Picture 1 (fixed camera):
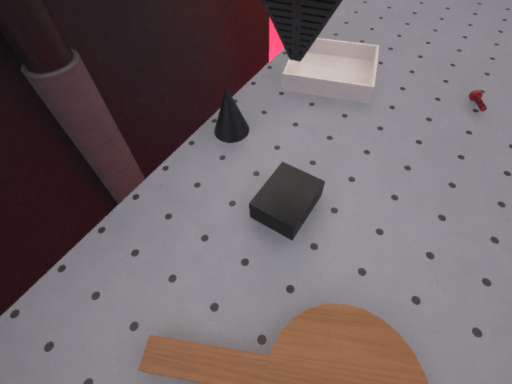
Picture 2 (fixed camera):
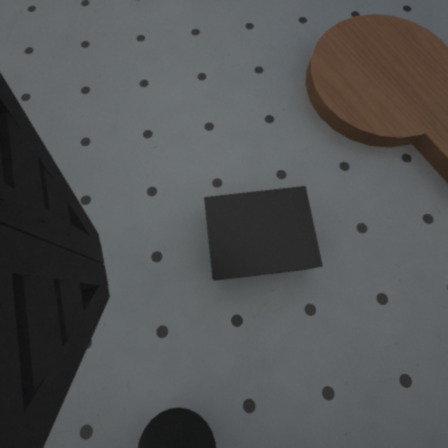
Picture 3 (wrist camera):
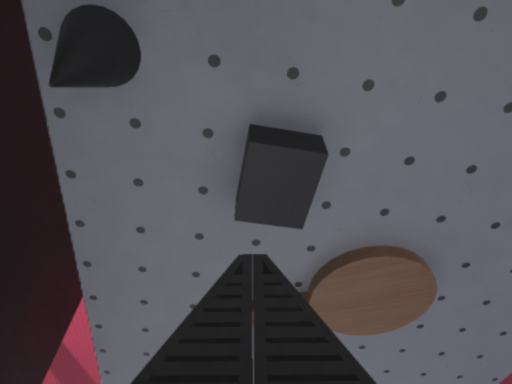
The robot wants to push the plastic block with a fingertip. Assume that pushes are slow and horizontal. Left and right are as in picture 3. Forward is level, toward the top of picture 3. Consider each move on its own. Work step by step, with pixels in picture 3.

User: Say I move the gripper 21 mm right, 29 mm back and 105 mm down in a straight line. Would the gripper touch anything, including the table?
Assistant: Path of the gripper's tip: (252, 262) to (286, 170)
Height above the table: 144 mm to 39 mm
Nothing is in the way.
Answer: No

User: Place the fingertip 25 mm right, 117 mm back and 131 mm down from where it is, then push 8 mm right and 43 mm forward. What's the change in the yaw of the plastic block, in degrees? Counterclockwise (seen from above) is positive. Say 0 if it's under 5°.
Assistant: Center of mass: (277, 178)
Path: (282, 241) to (295, 201)
Looking along the push, its line passes 19 mm right of the center of mass.
Pushing on the right turns it counterclockwise.
Answer: 15

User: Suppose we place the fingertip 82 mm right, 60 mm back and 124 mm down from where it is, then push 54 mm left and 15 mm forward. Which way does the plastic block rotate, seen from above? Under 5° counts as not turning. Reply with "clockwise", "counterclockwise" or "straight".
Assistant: Center of mass: (277, 178)
Path: (363, 191) to (291, 174)
Looking along the push, its line passes 10 mm right of the center of mass.
Pushing on the right turns it counterclockwise.
Answer: counterclockwise

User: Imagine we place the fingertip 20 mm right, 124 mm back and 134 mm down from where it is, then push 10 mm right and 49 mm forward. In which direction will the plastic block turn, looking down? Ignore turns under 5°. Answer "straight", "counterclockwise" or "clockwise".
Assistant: Center of mass: (277, 178)
Path: (276, 245) to (291, 200)
Looking along the push, its line passes 17 mm right of the center of mass.
Pushing on the right turns it counterclockwise.
Answer: counterclockwise

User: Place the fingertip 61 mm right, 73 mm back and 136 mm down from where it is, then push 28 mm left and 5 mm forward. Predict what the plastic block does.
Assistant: Center of mass: (277, 178)
Path: (329, 196) to (294, 191)
Looking along the push, its line passes 13 mm left of the center of mass.
Pushing on the left turns it clockwise.
Answer: It slides, and turns clockwise by about 15° (seen from above).

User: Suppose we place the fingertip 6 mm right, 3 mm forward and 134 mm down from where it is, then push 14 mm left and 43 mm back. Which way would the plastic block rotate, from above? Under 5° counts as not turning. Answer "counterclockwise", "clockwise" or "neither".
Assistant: Center of mass: (277, 178)
Path: (261, 105) to (241, 162)
Looking along the push, its line passes 29 mm right of the center of mass.
Pushing on the right turns it counterclockwise.
Answer: counterclockwise
